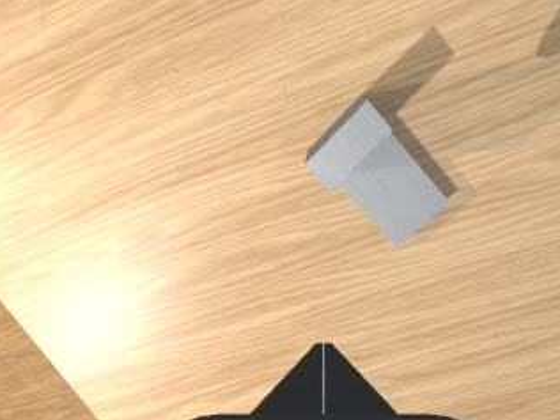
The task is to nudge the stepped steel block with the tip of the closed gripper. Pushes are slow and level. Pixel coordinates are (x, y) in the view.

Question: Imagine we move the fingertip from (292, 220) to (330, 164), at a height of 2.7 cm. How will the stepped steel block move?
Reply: It slides, and turns clockwise by about 20° (seen from above).
